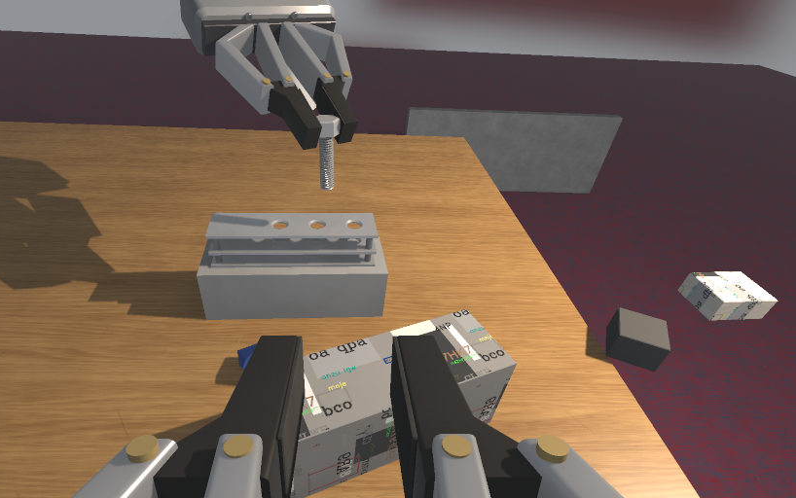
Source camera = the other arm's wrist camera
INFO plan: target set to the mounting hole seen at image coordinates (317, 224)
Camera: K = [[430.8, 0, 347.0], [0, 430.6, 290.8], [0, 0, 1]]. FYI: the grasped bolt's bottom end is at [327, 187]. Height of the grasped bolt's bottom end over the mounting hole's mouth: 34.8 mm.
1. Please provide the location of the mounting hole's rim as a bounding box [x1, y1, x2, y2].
[310, 220, 324, 227]
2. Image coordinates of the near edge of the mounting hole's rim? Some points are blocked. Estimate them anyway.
[317, 227]
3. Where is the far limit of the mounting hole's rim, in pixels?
[317, 220]
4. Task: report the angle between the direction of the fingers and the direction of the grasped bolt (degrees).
63
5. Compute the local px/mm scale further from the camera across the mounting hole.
0.7
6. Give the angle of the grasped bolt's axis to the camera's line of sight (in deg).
65
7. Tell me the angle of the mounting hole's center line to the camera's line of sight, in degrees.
59
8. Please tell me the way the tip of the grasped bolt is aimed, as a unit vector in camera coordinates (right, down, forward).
[-0.01, 0.78, 0.62]
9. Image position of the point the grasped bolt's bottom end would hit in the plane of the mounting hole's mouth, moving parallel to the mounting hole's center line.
[326, 229]
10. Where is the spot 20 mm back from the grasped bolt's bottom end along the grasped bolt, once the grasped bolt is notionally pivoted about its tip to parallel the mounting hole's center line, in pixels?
[327, 160]
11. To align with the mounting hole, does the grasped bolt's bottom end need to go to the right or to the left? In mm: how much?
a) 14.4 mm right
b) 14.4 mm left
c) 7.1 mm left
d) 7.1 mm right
c
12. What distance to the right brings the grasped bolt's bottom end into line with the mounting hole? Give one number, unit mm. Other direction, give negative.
-7.1
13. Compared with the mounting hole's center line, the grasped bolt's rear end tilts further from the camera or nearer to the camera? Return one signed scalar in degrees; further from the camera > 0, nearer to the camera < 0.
1
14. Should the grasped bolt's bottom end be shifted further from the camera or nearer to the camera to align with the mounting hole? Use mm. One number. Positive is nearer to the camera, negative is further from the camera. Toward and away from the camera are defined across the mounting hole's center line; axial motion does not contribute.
-7.3
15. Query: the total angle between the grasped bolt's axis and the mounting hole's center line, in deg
2
